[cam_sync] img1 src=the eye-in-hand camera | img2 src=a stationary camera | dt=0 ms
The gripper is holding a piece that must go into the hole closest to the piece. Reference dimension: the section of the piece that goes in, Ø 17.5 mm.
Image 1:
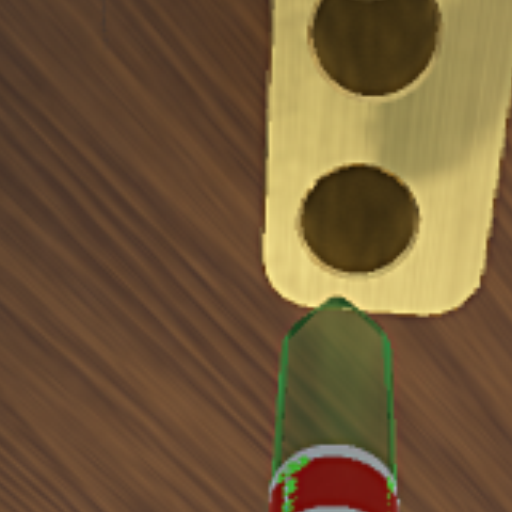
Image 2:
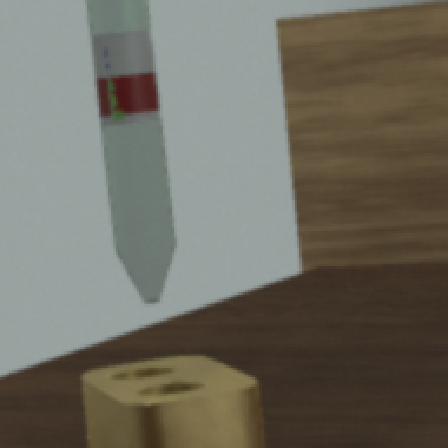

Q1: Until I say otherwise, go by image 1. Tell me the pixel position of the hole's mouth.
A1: [358, 223]
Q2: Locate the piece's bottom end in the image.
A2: [337, 307]
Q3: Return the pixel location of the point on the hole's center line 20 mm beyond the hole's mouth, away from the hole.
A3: [359, 278]
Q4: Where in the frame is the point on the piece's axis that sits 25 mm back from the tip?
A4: [335, 390]
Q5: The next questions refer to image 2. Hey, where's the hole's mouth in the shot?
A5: [170, 387]
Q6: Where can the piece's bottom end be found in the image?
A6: [152, 301]
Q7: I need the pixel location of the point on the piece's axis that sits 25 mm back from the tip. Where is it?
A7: [142, 215]
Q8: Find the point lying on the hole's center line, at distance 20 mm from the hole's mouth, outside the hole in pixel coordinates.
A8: [163, 318]
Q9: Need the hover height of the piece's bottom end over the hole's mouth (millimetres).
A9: 25.7
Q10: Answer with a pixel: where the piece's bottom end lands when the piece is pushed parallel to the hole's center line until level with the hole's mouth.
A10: [161, 390]
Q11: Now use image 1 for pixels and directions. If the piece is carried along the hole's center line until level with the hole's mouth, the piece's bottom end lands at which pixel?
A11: [336, 235]
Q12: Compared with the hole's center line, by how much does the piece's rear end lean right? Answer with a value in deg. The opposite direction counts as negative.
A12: -1
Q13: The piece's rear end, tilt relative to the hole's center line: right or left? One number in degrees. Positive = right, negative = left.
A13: -1
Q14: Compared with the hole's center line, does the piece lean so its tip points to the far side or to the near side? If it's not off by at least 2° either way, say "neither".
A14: neither
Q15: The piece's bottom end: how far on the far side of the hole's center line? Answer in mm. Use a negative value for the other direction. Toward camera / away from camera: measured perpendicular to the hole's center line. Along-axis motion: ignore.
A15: 2.1
